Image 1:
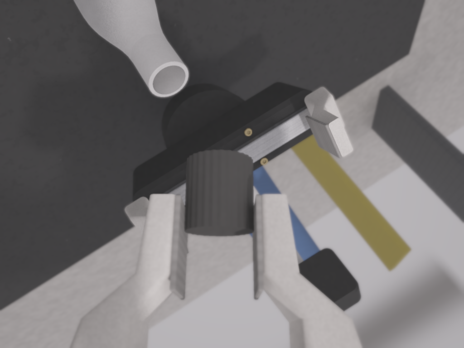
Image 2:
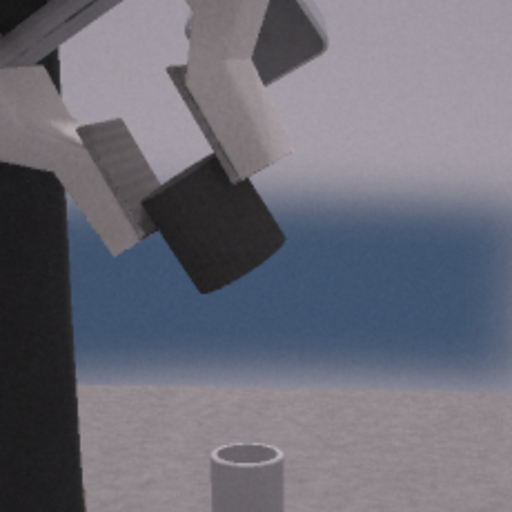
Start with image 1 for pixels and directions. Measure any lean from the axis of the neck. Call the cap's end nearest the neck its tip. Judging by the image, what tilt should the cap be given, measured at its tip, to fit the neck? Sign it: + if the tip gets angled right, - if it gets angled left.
-32°
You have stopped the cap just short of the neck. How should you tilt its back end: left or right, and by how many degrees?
Right, 32°
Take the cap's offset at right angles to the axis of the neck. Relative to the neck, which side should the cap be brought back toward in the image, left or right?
Right
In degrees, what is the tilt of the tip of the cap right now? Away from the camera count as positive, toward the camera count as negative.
-7°
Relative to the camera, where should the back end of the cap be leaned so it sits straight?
Toward the camera
